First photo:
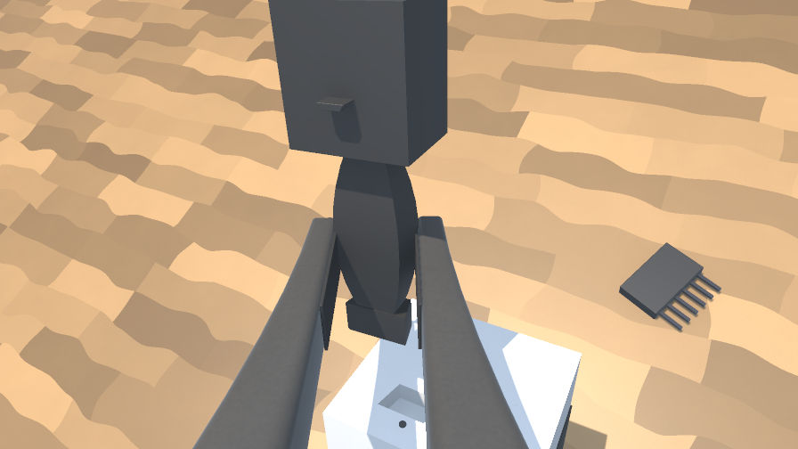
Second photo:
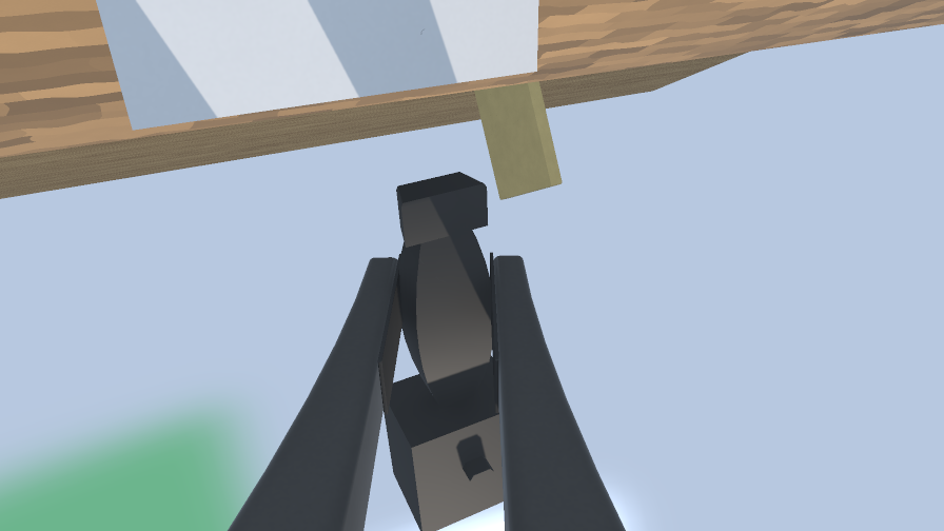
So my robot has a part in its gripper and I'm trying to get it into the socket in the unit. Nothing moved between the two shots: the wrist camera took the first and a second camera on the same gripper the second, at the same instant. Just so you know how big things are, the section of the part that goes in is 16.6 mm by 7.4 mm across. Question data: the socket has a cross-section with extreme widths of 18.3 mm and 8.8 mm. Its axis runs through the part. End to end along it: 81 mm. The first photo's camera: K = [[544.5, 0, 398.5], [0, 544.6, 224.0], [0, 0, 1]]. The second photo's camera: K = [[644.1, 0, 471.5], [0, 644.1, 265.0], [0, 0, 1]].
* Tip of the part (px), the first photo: (383, 329)
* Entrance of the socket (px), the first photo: (415, 404)
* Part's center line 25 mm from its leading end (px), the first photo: (377, 246)
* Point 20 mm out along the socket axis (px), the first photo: (414, 351)
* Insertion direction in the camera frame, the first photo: [0.02, 0.84, 0.54]
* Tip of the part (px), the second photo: (436, 185)
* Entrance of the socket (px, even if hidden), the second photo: (377, 72)
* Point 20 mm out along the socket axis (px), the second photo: (388, 191)
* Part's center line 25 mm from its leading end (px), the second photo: (445, 298)
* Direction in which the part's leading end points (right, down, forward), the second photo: [-0.04, -0.85, -0.53]
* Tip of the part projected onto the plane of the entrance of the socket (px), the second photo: (430, 62)
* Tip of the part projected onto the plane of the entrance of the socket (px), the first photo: (386, 386)
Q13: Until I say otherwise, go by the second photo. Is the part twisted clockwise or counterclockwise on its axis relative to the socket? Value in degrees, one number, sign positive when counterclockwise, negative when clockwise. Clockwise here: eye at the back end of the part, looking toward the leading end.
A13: 3
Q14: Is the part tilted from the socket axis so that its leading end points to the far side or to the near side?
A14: Near side
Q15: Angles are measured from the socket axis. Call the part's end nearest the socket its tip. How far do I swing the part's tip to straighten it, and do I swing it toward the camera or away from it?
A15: 3°, away from the camera
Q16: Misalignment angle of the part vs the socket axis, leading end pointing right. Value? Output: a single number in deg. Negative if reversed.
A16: -1
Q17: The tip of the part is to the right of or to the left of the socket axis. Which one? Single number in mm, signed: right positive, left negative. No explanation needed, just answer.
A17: 9
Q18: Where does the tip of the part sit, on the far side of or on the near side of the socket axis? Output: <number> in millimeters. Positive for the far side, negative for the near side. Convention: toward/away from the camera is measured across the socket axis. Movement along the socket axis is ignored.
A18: 6
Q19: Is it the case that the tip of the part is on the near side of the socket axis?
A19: No
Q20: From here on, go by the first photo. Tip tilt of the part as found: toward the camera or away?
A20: As found, the tip is tilted 4° toward the camera.
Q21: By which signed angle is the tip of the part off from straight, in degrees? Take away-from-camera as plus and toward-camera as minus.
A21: -4°
